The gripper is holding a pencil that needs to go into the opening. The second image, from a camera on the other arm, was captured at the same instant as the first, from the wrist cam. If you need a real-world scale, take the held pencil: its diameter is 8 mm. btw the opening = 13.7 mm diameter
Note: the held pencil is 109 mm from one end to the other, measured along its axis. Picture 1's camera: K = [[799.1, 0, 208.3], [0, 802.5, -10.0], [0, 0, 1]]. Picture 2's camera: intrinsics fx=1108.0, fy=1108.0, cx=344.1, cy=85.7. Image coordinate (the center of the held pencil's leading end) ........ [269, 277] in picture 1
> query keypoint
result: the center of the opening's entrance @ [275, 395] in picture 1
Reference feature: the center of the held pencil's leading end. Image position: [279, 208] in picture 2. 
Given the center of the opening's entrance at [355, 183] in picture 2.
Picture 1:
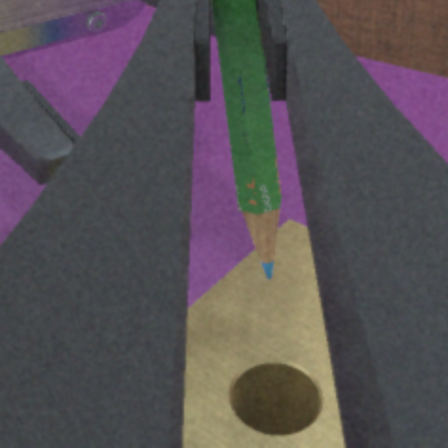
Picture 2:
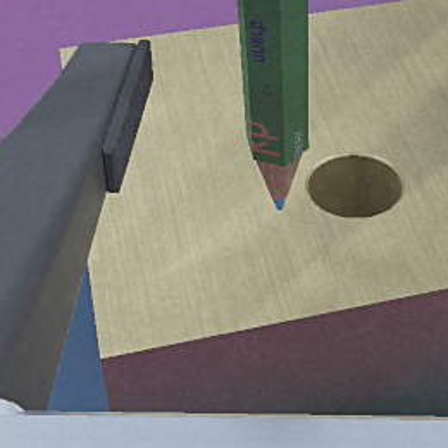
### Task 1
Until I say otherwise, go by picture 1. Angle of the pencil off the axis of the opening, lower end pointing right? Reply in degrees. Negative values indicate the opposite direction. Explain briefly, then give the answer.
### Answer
Lower end at [269, 277]
30 mm back along its center line: [248, 111]
If it were straight, that would be at [272, 121]
The difference has a component of 24.2 px left
At about 6.23 px/mm, that's 24.2 / 6.23 = 3.9 mm
Its rear end leans asin(3.9 / 30) = 7° that way, so its lower end points right
Final answer: 7

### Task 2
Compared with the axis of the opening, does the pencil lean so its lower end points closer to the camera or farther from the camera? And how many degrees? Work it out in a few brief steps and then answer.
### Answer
Lower end at [269, 277]
30 mm back along its center line: [248, 111]
If it were straight, that would be at [272, 121]
The difference has a component of 12.7 px farther from the camera
At about 3.03 px/mm, that's 12.7 / 3.03 = 4.2 mm
Its rear end leans asin(4.2 / 30) = 8° that way, so its lower end points closer to the camera
Final answer: Closer, 8°

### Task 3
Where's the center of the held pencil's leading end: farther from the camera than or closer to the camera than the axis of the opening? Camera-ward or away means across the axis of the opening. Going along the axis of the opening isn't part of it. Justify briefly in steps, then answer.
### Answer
Picture 1: lower end at [269, 277], opening at [275, 395]
Picture 2: lower end at [279, 208], opening at [355, 183]
Let g be the gap along the axis, d the offset away from picture 1's camera, and s the offset to the right in picture 1
s ≈ -1.4 mm
In picture 1 it looks 17.8 mm out along the axis: 0.69 g + 0.72 d + 0.01 s = 17.8
In picture 2 it looks -3.5 mm out along the axis: 0.75 g - 0.51 d + 0.42 s = -3.5
Solving: g = 7.8 mm, d = 17.2 mm
Final answer: Farther
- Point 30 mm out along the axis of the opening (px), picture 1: [279, 231]
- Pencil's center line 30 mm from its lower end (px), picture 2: [273, 48]
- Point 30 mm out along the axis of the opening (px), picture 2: [360, 9]
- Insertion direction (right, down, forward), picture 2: [-0.02, 0.80, 0.60]
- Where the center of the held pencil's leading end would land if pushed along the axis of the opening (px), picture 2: [280, 250]
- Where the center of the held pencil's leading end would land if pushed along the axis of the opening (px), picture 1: [268, 315]
